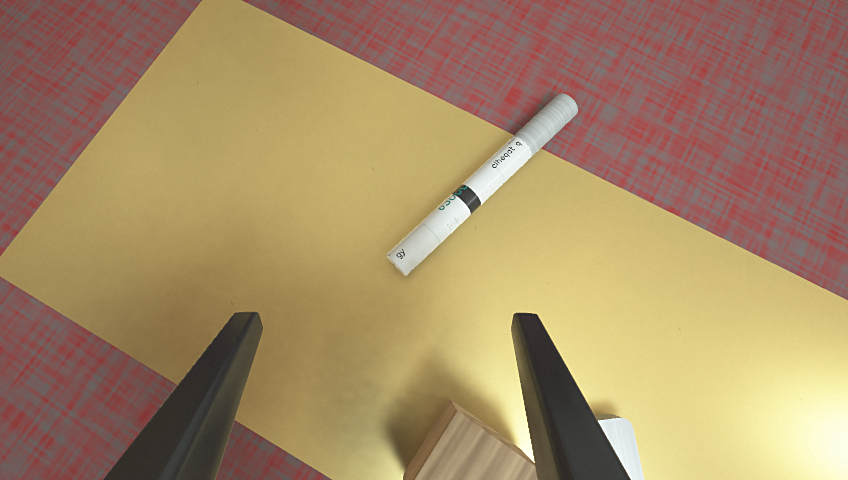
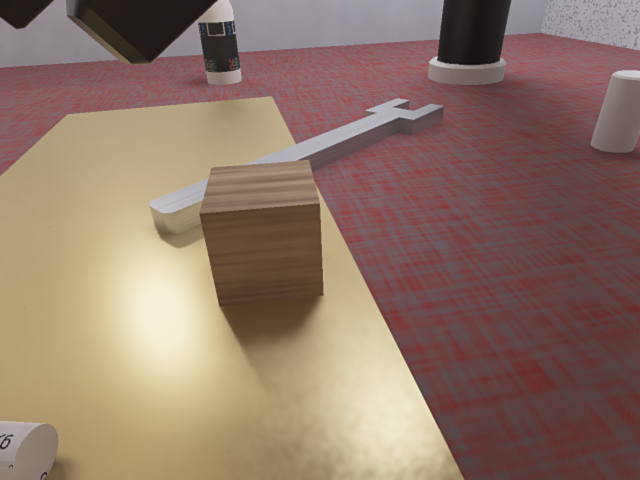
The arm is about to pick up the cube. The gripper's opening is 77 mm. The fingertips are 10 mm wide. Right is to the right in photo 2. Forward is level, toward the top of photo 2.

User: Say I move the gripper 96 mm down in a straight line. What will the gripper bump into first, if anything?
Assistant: The cube
